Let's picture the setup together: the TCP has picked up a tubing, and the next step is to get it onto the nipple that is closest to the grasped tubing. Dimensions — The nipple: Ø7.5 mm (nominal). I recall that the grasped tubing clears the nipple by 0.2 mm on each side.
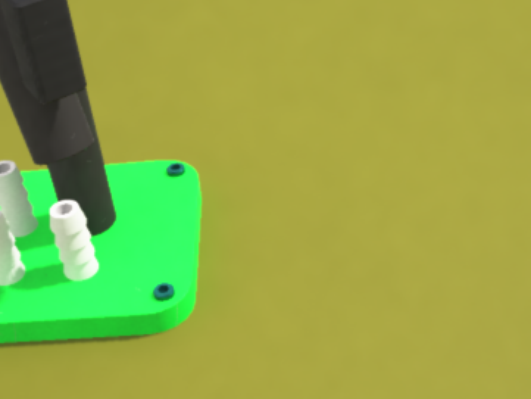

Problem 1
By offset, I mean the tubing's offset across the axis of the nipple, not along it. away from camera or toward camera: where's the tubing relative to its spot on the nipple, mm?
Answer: toward camera, 4 mm

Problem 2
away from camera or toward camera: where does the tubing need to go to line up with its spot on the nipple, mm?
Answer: away from camera, 4 mm

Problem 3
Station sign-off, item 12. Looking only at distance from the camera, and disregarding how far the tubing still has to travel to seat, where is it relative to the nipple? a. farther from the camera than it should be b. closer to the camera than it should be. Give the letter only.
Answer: b

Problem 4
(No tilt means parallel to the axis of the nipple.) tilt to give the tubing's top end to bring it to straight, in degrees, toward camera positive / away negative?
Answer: +20°

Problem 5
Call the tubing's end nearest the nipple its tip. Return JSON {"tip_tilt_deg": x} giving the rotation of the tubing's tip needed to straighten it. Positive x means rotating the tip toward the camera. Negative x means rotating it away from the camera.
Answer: {"tip_tilt_deg": -20}

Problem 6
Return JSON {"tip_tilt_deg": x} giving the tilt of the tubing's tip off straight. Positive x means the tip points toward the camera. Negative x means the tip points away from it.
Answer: {"tip_tilt_deg": 20}

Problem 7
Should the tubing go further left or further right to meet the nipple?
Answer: left

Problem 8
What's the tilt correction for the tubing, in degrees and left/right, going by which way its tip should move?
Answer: 6° left

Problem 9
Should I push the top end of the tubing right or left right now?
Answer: Right
